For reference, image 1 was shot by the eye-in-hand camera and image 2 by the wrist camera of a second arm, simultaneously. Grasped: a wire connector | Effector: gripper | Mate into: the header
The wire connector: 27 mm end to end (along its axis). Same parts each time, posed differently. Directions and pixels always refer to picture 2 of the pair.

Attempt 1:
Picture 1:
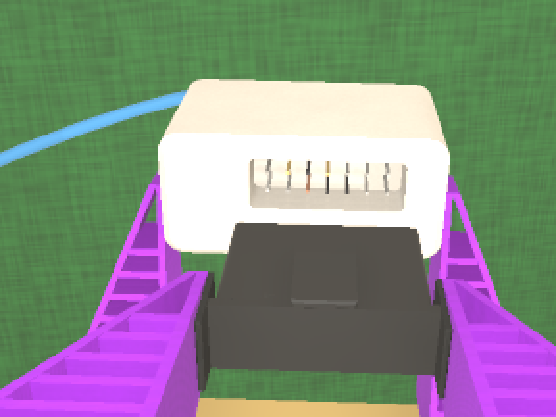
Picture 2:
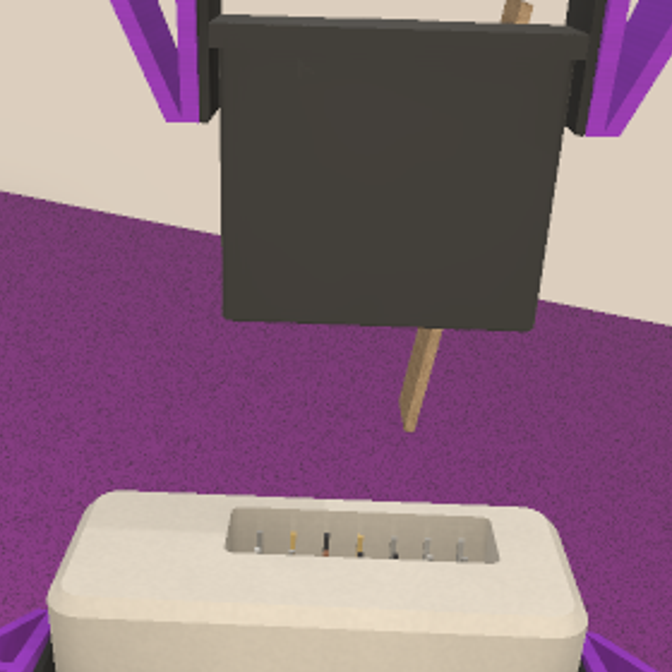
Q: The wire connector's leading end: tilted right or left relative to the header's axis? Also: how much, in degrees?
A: 0 deg
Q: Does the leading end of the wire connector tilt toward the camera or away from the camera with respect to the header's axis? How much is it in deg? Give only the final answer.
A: 0 deg
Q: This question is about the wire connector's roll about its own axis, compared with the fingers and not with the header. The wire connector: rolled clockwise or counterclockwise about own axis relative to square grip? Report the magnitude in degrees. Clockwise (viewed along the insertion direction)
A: 0 deg
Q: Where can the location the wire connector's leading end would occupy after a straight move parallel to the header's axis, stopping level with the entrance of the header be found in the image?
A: (361,534)
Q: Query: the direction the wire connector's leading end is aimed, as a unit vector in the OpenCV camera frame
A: [-0.03, 0.85, 0.53]

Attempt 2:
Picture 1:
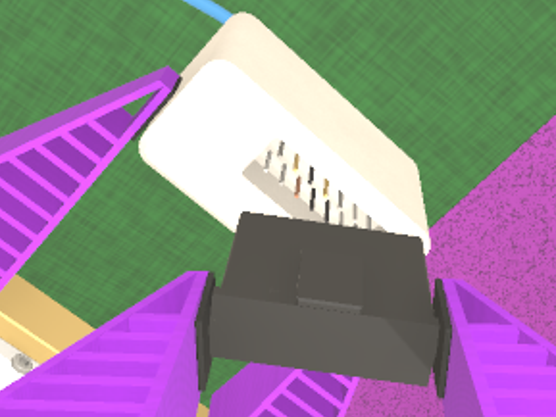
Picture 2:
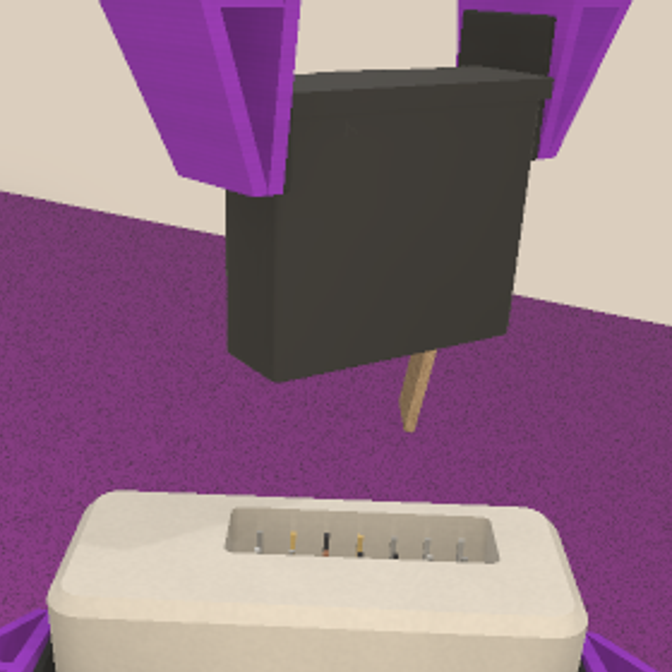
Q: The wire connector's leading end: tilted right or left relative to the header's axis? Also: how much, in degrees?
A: 0 deg
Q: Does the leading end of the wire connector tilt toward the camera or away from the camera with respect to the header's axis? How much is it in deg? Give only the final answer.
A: 0 deg
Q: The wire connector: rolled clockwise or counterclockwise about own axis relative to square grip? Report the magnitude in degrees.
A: clockwise, 7 deg
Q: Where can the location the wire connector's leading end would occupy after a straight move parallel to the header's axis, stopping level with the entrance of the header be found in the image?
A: (360,518)
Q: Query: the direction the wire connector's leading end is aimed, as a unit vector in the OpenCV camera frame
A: [-0.03, 0.85, 0.53]

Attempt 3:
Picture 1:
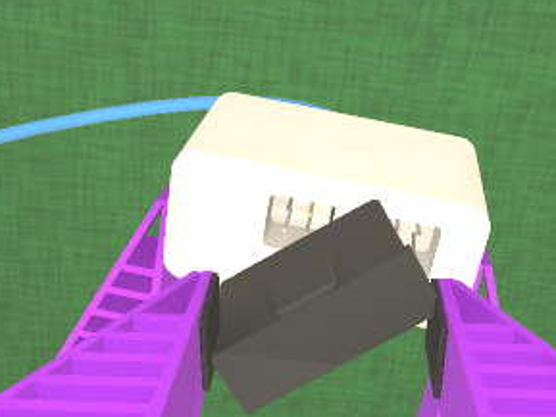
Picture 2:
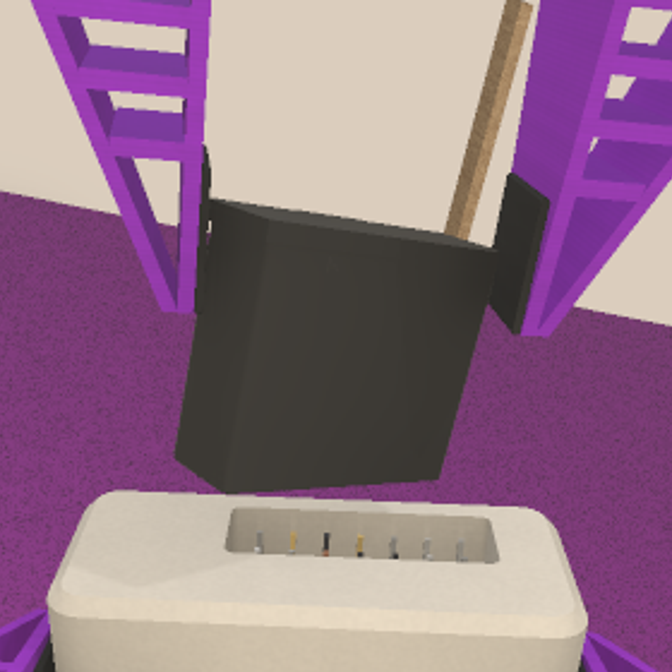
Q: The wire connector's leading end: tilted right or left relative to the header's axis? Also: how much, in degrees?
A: left, 10 deg
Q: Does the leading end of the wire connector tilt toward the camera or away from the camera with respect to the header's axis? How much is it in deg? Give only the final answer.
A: toward, 9 deg
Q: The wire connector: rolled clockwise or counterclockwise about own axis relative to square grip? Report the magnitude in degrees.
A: counterclockwise, 30 deg
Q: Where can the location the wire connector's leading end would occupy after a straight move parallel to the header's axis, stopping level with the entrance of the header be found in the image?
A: (310,540)
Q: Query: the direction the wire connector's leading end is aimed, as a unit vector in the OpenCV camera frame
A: [-0.20, 0.90, 0.39]
